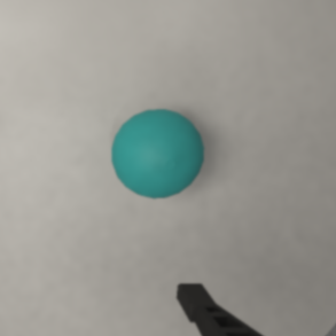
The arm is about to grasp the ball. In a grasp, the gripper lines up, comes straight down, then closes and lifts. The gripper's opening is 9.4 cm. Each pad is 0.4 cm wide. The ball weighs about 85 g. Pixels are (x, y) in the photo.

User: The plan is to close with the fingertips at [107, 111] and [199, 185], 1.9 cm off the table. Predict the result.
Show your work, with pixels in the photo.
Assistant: Way in: clear.
The fingers overlap it by 4.5 cm from their tips.
Width at the pads: 6.4 cm
Once gripped, the pads press on it head-on.
Weight: about 85 g
Center of mass: [156, 154], 0.2 cm horizontally from the middle of where it's gripped
The pads can hold that.
Answer: It's held firmly, and lifts cleanly.
